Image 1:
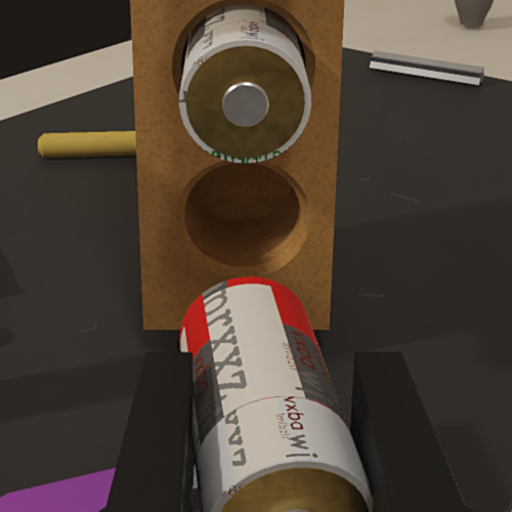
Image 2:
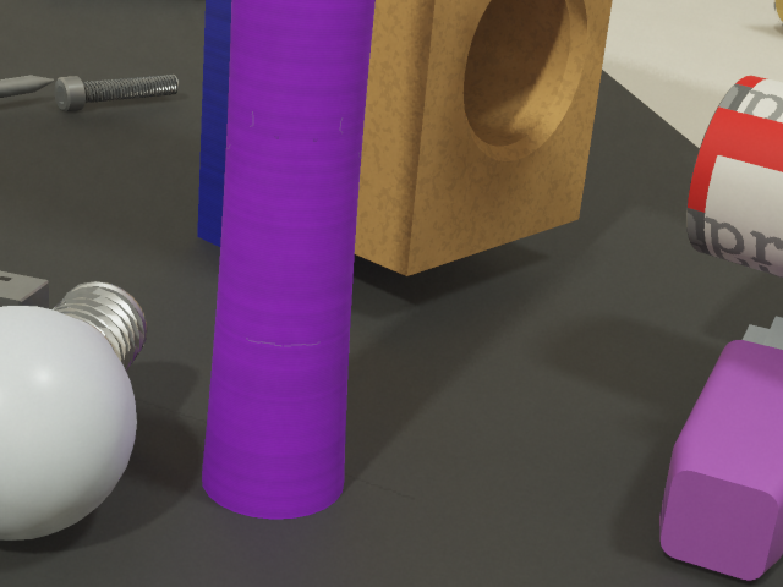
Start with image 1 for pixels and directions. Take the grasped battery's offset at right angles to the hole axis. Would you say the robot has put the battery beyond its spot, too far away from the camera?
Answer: Yes
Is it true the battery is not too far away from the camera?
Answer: No
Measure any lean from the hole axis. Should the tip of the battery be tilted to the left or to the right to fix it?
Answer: The tip should be tilted to the right.
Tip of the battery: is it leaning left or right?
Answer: Left.
